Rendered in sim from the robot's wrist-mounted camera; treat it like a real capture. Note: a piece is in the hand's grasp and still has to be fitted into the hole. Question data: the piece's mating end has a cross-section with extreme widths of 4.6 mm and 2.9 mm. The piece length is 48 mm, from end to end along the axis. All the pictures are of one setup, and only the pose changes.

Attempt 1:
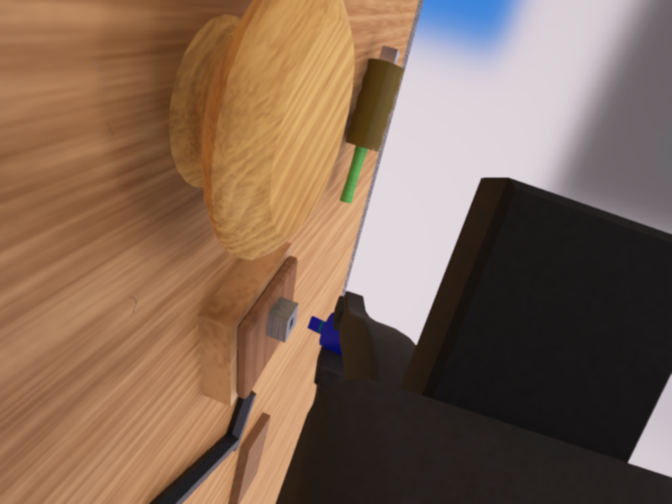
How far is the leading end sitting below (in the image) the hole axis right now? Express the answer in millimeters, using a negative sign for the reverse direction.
-2.8
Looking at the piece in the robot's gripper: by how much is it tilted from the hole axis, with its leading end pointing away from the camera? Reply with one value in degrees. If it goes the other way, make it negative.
9
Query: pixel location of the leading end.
(310, 321)
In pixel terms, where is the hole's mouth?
(291, 323)
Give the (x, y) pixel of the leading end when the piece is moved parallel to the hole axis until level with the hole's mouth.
(292, 314)
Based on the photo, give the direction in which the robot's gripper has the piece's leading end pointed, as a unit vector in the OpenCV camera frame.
[-0.87, -0.36, 0.33]
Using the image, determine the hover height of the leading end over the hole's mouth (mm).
6.9

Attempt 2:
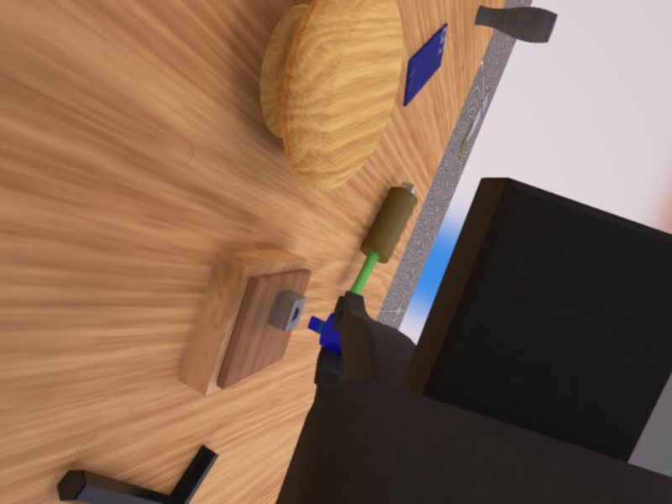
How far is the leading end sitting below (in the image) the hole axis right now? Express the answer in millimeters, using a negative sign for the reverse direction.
0.0
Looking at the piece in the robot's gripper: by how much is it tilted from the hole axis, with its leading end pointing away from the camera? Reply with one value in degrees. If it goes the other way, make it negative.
0
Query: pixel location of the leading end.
(310, 321)
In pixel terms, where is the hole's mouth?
(296, 314)
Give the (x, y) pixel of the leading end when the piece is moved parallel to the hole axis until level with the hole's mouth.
(296, 314)
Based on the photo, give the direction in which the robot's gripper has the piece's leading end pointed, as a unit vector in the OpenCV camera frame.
[-0.87, -0.36, 0.33]
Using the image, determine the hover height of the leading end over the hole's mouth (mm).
5.9

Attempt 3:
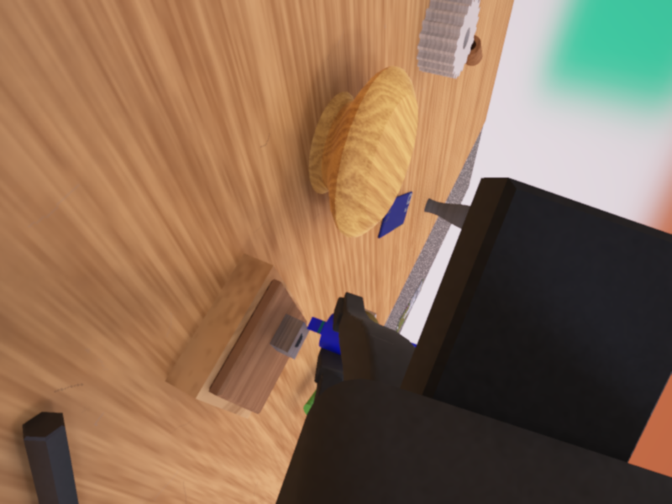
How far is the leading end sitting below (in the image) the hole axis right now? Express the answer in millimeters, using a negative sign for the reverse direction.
-6.6
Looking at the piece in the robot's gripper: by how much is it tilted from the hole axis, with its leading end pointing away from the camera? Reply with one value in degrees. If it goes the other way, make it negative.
-1
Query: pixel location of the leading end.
(310, 323)
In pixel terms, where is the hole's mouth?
(299, 340)
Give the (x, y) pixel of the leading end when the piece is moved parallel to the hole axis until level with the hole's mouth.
(307, 322)
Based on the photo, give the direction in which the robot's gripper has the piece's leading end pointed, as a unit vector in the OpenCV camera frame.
[-0.91, -0.29, 0.30]
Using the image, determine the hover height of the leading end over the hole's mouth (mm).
1.0

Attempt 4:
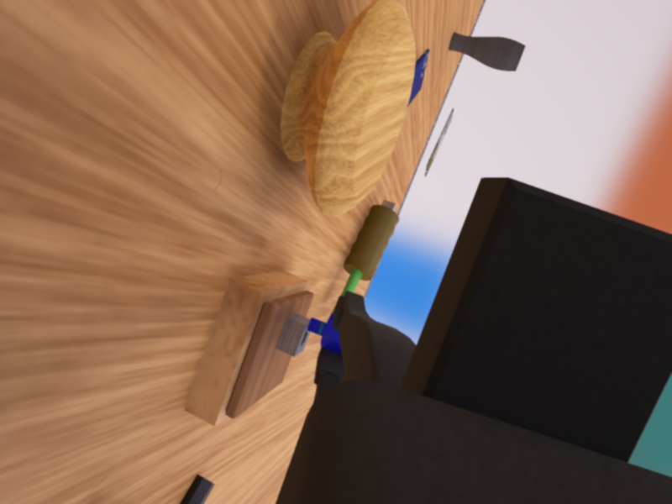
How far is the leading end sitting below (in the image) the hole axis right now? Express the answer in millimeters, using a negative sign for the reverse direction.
-5.4
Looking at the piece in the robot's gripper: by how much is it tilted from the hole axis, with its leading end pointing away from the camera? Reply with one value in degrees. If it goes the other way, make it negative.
1
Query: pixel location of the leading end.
(310, 323)
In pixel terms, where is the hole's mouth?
(304, 338)
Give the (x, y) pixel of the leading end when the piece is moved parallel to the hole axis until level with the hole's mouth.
(309, 322)
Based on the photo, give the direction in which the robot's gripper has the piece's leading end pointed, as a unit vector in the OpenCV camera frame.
[-0.91, -0.32, 0.25]
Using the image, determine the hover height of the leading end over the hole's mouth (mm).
0.2

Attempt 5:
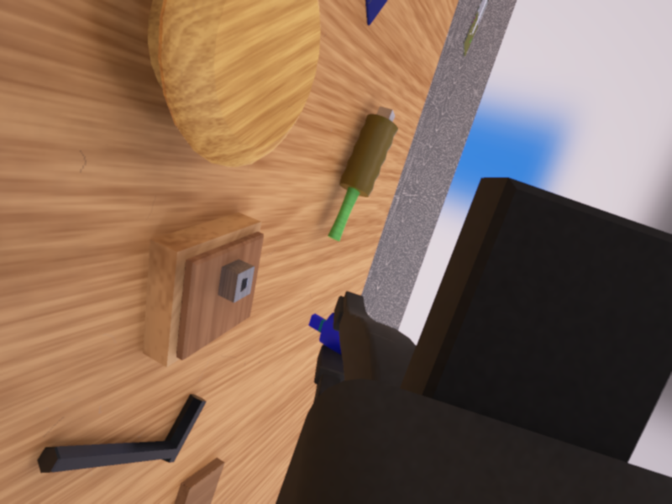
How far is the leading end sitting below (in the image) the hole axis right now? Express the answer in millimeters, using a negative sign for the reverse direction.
0.8
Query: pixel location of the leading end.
(311, 318)
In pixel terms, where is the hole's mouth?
(244, 284)
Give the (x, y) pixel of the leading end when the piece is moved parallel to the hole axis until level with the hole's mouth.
(247, 288)
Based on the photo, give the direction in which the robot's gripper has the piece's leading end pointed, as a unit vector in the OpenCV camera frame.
[-0.84, -0.43, 0.33]
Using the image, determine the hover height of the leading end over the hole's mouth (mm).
26.7

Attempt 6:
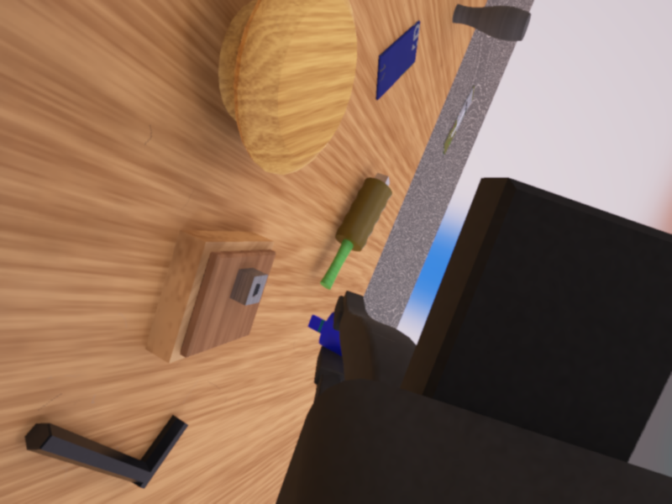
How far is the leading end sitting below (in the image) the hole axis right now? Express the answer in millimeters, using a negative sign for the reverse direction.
1.1
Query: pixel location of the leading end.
(311, 320)
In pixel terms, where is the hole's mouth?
(256, 289)
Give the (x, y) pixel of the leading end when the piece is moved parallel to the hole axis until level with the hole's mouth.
(250, 290)
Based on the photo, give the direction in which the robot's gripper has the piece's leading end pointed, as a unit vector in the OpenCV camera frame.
[-0.86, -0.39, 0.33]
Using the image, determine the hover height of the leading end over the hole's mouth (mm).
25.2

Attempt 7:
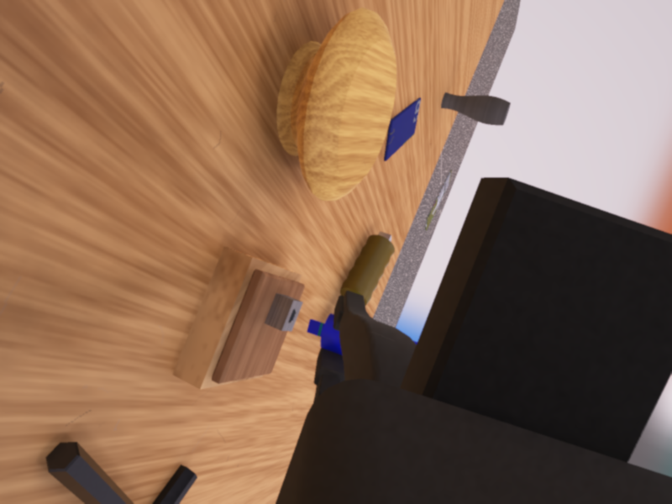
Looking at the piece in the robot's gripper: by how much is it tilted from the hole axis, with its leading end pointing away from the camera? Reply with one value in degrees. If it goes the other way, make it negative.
0
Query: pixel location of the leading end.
(309, 324)
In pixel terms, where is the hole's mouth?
(292, 316)
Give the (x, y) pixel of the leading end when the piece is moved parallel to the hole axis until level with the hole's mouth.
(287, 315)
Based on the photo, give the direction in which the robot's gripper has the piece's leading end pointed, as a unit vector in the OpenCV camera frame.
[-0.92, -0.26, 0.30]
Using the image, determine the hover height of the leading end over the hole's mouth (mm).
8.7
